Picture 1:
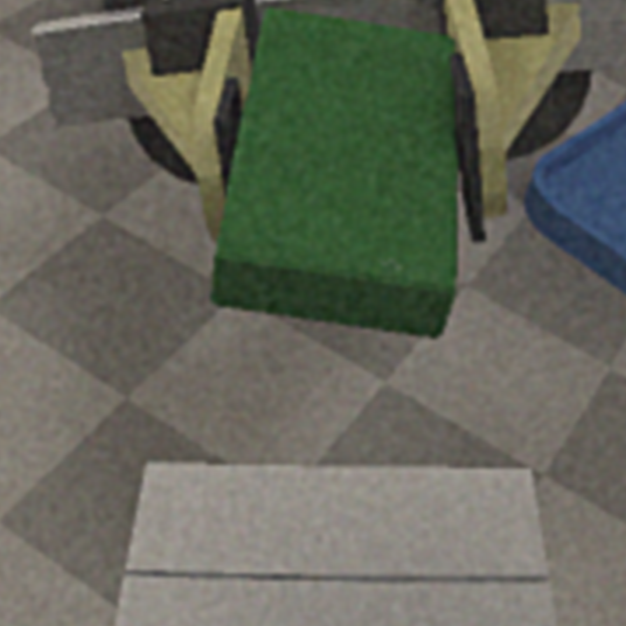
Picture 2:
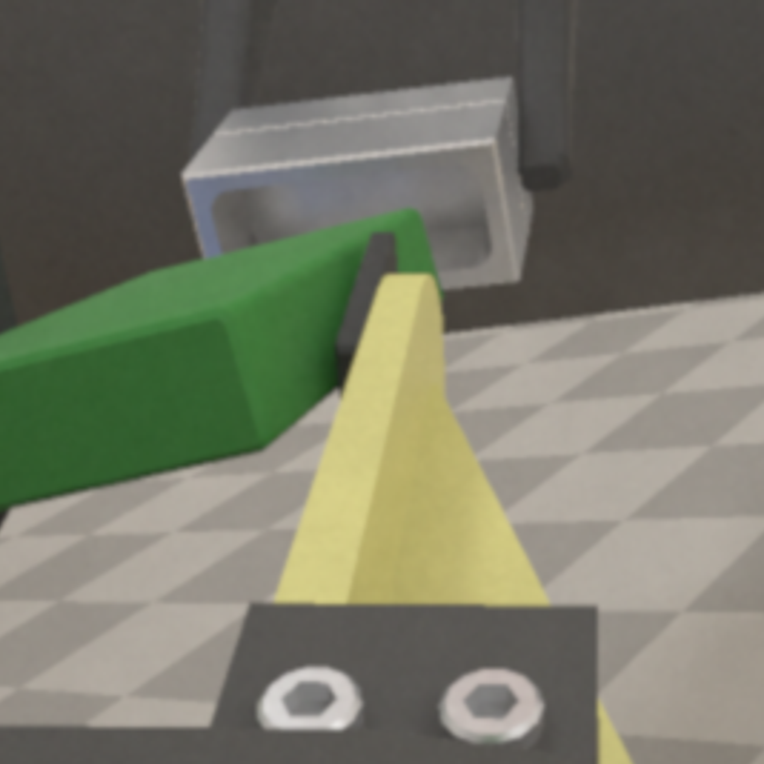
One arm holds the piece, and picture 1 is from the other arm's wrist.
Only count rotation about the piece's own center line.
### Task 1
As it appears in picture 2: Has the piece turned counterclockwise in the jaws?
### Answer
yes
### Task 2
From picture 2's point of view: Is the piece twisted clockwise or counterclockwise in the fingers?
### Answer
counterclockwise
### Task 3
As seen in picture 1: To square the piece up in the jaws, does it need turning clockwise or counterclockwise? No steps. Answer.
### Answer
counterclockwise
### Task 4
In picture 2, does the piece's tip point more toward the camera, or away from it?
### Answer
away
